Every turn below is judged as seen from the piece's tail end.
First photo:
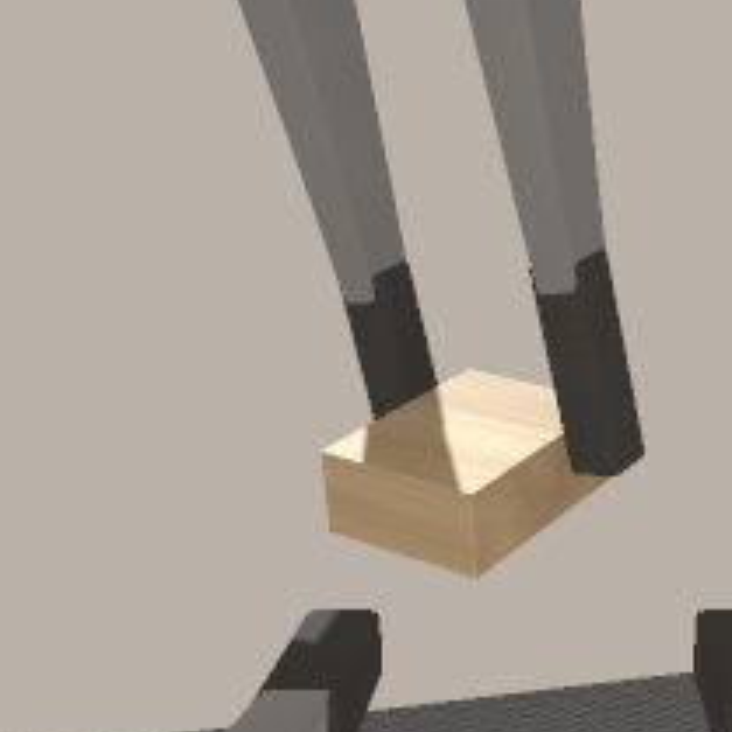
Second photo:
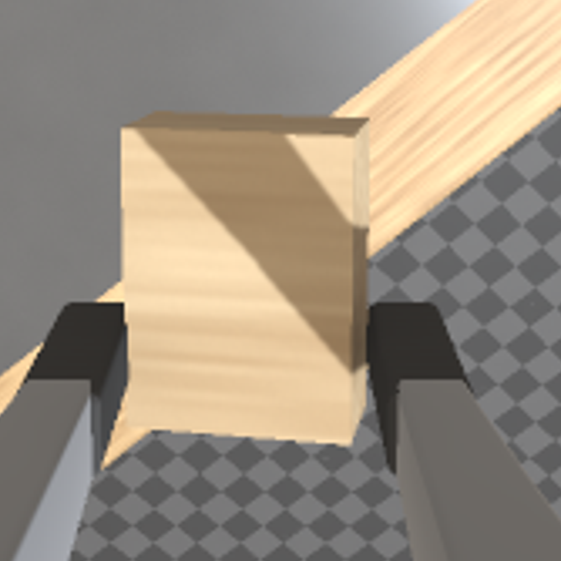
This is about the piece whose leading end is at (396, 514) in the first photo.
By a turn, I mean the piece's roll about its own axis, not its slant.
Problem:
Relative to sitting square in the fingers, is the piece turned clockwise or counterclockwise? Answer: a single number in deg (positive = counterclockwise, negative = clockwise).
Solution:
12

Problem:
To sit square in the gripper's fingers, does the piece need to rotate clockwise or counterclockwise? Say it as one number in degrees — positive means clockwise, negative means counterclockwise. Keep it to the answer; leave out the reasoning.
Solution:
12
